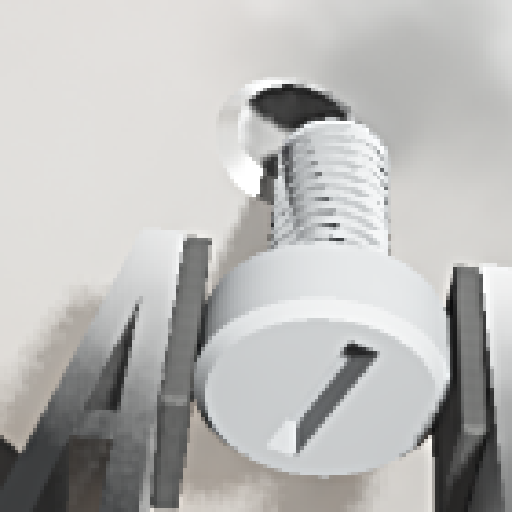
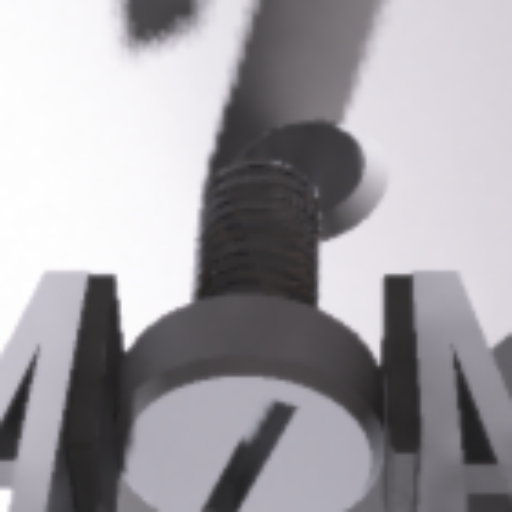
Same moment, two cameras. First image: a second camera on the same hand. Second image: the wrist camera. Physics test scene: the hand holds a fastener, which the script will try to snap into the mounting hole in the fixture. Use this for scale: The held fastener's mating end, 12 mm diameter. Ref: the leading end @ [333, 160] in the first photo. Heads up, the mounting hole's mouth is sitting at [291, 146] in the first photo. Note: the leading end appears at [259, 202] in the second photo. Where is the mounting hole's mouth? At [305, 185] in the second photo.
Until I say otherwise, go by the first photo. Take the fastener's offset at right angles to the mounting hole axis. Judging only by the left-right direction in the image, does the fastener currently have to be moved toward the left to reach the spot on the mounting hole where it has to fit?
Yes

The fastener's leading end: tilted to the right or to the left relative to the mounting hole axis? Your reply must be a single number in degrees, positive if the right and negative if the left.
-11

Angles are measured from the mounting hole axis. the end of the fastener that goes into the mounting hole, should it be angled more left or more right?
right
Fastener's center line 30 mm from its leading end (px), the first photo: [322, 374]
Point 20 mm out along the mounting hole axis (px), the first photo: [241, 262]
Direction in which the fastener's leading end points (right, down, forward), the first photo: [-0.01, -0.61, 0.80]
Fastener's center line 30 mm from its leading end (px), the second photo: [249, 433]
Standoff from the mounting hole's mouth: 1.2 mm
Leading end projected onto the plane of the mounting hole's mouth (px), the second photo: [257, 193]
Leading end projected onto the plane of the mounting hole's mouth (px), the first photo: [336, 154]

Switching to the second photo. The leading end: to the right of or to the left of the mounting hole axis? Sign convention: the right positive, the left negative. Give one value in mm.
-4.8

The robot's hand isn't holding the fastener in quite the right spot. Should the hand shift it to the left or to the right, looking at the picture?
It should shift it to the right.
